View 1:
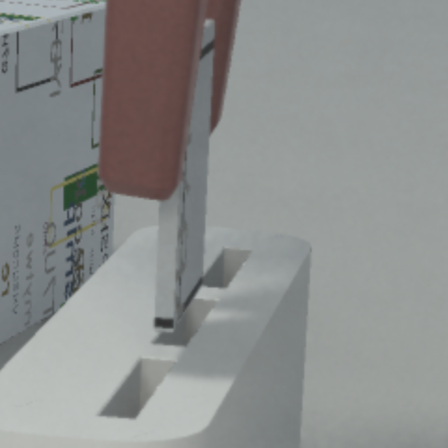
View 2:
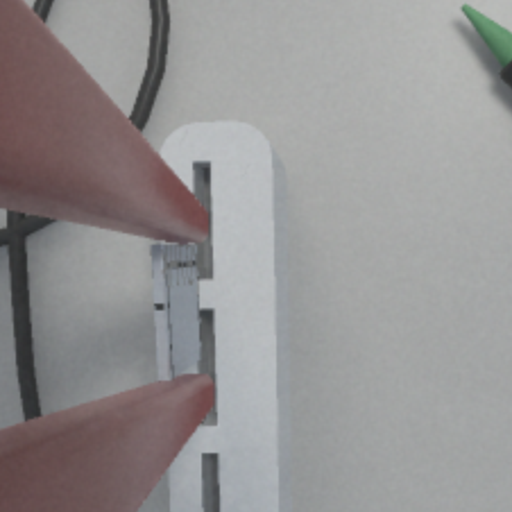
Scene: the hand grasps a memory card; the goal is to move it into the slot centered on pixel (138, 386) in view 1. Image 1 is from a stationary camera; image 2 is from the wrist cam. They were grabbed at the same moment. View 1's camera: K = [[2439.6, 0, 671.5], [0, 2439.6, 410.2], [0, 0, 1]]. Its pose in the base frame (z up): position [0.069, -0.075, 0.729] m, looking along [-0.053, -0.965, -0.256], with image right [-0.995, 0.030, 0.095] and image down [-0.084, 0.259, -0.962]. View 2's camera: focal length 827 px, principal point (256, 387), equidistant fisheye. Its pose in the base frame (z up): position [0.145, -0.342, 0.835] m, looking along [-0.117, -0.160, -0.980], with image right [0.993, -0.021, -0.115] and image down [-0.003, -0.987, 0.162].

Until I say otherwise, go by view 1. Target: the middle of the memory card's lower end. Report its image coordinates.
(179, 308)
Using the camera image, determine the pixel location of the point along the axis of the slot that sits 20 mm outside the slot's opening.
(145, 205)
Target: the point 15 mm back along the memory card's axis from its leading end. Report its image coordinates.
(184, 180)
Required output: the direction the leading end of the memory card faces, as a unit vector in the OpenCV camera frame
[-0.10, 0.96, 0.26]
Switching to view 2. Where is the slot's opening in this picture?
(202, 221)
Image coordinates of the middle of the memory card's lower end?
(194, 302)
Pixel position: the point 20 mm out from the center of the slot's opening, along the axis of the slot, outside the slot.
(184, 217)
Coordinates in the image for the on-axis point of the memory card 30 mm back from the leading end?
(162, 312)
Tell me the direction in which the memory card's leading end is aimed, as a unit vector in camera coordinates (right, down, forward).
[0.11, -0.16, 0.98]
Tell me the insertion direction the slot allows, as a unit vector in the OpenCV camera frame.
[0.11, -0.16, 0.98]
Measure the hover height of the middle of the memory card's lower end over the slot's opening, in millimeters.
4.9 mm
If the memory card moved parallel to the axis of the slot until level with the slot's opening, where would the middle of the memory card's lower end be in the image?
(198, 300)
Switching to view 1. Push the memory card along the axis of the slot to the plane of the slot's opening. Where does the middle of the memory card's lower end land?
(177, 349)
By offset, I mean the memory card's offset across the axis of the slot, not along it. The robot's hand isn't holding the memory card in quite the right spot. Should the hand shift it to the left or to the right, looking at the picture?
It should shift it to the left.
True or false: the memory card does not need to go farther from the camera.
True
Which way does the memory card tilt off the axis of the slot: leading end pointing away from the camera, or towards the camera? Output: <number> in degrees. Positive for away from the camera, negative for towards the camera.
0.0
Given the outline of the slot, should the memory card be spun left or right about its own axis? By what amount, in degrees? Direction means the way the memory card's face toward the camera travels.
Left, 1.2°
